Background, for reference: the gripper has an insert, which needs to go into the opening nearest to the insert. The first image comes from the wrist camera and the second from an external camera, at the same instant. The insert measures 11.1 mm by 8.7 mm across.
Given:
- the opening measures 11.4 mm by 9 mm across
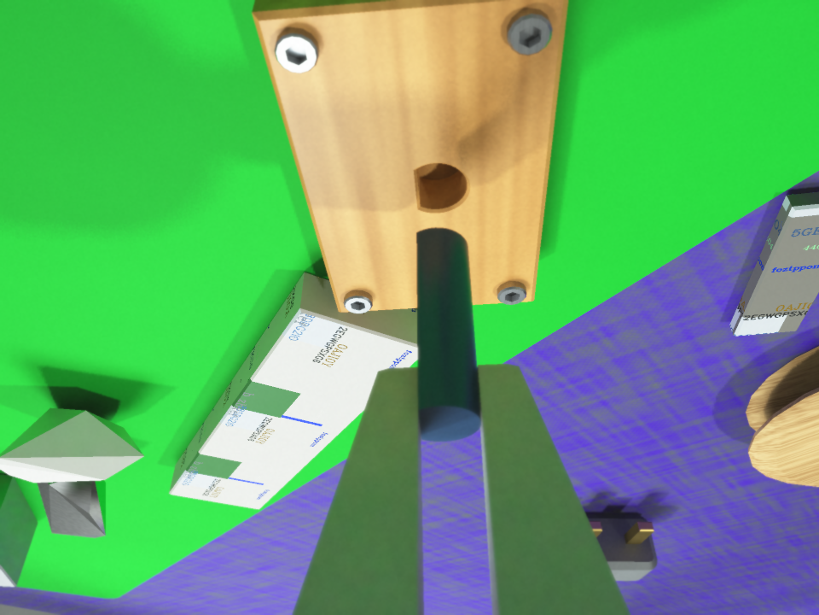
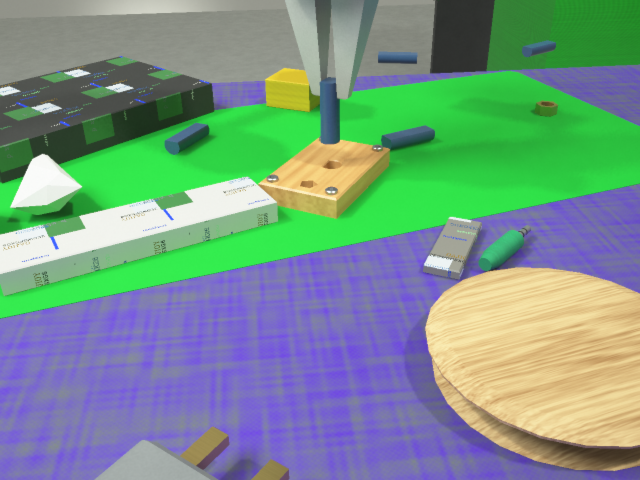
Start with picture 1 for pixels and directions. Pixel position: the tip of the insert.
[436, 249]

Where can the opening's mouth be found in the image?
[436, 189]

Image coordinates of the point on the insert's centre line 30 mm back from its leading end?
[441, 405]

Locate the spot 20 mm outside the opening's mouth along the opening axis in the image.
[440, 272]

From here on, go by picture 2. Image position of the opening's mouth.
[331, 164]

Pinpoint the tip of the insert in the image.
[329, 140]

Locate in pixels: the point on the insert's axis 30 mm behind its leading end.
[329, 86]

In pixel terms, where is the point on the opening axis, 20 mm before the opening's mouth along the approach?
[331, 129]

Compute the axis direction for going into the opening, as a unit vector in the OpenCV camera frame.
[0.01, 0.86, 0.51]

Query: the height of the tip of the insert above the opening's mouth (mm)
14 mm

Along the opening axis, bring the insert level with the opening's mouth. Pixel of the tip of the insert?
[329, 164]

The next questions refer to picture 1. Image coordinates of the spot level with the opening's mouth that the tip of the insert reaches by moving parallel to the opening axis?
[433, 193]

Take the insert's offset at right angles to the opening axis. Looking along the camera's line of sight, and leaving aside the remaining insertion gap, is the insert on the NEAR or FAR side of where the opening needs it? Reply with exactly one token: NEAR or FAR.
FAR

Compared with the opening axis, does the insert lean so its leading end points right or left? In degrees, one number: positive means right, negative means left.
0

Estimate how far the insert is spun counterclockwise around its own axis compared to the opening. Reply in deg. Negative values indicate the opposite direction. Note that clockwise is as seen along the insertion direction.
-1

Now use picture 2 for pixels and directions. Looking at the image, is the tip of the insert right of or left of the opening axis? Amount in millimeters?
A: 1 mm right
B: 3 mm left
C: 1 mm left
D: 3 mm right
C
